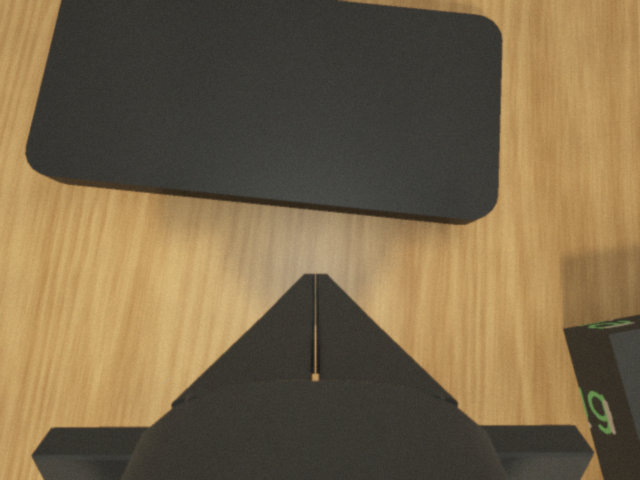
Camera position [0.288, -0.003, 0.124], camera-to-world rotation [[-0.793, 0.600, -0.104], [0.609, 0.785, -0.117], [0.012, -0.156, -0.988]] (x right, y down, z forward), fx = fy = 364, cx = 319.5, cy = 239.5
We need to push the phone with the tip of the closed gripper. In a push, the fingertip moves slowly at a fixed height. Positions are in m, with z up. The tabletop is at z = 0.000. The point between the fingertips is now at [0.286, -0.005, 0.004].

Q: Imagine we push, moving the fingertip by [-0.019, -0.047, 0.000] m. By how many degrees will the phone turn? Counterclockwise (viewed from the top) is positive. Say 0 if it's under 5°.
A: 0

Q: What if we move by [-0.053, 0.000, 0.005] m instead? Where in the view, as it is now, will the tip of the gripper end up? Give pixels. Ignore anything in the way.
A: [444, 188]

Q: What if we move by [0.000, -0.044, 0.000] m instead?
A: [236, 184]

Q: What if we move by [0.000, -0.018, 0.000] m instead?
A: [282, 245]

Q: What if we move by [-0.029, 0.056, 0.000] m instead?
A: [495, 374]

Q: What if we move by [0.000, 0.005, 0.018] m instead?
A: [326, 301]
